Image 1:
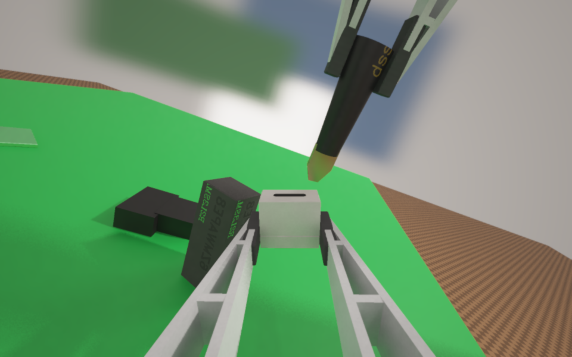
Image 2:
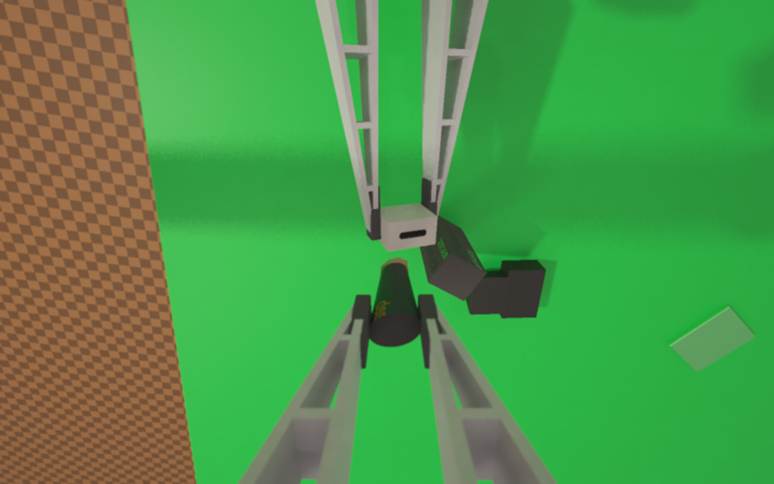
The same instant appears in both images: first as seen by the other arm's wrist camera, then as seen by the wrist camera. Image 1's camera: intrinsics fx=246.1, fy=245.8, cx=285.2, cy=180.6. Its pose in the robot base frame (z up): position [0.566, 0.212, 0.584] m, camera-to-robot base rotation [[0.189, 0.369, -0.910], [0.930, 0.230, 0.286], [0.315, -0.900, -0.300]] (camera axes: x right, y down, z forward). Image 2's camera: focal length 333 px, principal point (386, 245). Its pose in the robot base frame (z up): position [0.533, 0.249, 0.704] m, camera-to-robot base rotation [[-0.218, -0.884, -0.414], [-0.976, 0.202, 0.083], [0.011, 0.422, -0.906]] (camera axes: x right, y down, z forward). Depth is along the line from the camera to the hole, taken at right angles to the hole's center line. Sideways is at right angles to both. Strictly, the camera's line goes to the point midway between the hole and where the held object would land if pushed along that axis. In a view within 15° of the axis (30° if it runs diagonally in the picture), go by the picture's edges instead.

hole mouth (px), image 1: (289, 195)
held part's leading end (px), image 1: (313, 180)
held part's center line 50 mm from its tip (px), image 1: (357, 81)
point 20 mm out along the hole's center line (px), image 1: (289, 153)
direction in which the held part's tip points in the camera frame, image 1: [-0.34, 0.85, 0.39]
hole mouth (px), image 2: (413, 234)
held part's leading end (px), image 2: (394, 258)
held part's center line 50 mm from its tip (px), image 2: (394, 307)
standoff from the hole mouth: 4 mm
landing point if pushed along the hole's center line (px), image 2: (391, 255)
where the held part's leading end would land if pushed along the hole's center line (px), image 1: (312, 187)
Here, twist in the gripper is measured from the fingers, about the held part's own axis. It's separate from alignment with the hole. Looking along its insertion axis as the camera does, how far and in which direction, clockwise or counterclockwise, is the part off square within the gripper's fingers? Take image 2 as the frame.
It's 14° counterclockwise off square in the fingers.
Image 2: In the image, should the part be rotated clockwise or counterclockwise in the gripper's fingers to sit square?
clockwise
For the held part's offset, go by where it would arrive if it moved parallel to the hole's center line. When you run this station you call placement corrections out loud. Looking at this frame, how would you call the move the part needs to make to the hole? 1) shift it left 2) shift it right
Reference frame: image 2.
2
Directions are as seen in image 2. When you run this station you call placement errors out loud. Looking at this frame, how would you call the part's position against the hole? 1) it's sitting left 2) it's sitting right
1
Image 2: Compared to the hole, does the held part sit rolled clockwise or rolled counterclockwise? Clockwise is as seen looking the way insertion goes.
counterclockwise
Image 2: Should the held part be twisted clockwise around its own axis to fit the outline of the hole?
yes
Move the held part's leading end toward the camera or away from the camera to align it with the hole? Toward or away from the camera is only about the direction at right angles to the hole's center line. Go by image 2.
toward
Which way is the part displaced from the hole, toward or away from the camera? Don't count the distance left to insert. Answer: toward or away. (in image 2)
away
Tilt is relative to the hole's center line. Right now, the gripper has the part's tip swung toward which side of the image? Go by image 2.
Right
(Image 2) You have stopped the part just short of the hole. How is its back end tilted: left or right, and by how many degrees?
Left, 11°
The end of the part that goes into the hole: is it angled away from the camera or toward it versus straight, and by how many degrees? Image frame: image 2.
Away from the camera, 18°
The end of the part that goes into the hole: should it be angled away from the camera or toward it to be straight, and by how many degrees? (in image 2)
Toward the camera, 18°
